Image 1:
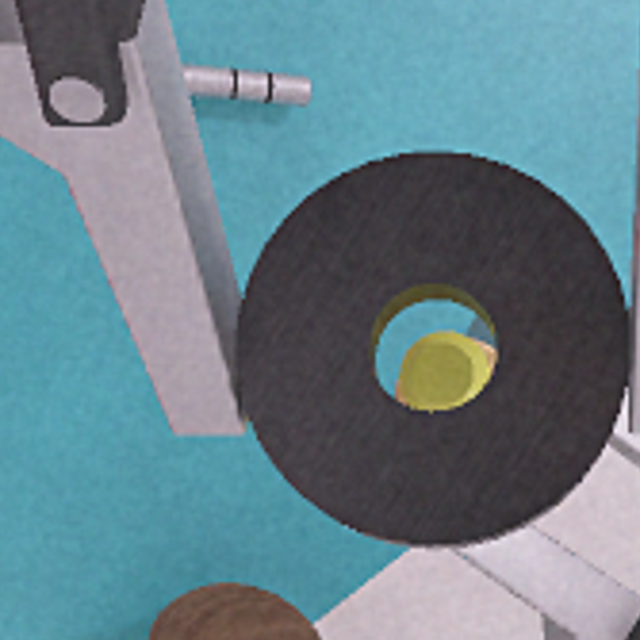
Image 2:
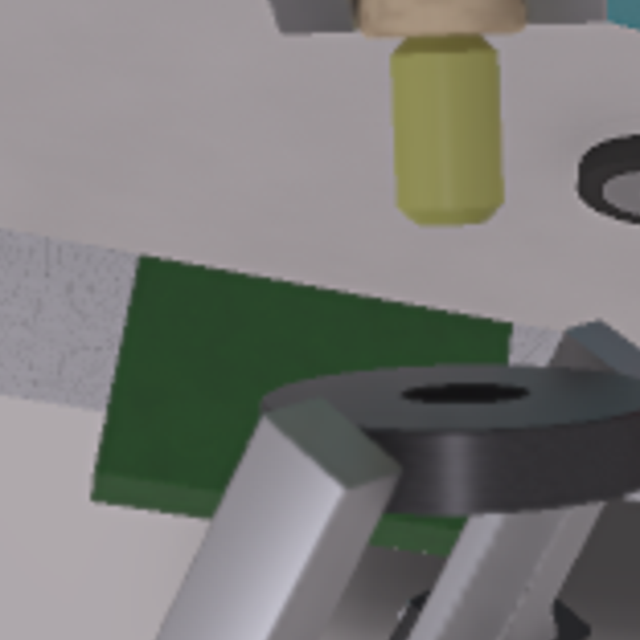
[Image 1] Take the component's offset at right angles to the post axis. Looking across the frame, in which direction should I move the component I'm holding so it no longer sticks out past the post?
To the left.
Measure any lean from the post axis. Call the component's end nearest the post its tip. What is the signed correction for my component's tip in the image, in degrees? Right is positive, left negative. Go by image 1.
2°
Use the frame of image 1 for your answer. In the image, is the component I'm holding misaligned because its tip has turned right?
No
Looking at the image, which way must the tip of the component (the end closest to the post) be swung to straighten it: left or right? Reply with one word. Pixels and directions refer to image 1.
right
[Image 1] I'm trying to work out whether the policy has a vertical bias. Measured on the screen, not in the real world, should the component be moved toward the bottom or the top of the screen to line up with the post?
Top
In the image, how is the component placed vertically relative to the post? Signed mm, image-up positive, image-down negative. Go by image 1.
-1.6 mm
